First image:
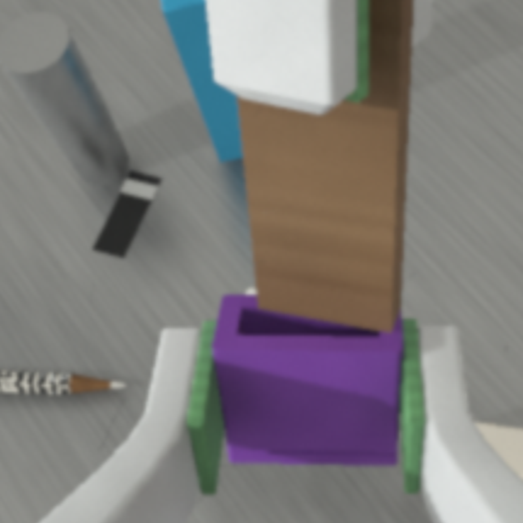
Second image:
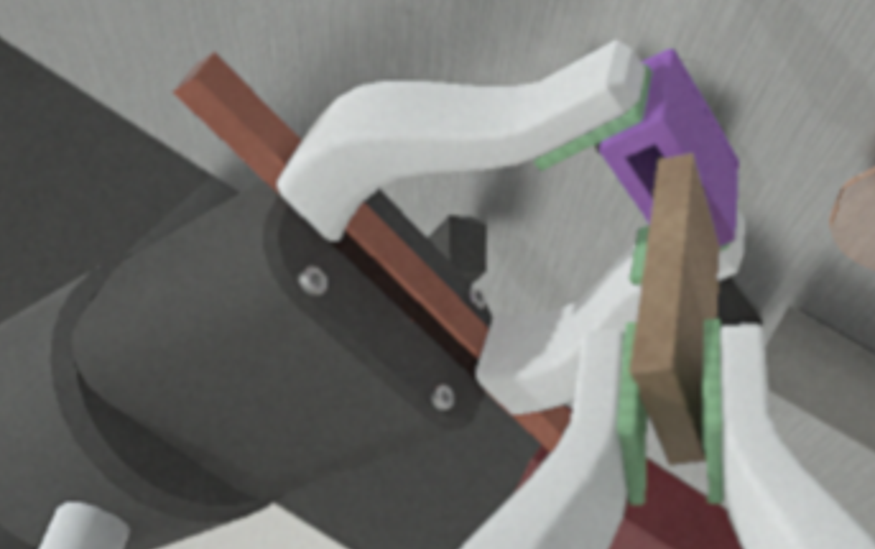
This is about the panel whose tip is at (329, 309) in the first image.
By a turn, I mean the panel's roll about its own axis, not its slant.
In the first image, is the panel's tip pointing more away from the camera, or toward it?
away
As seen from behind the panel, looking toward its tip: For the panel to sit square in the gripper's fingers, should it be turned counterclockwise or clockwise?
clockwise
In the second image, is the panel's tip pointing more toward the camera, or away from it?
away
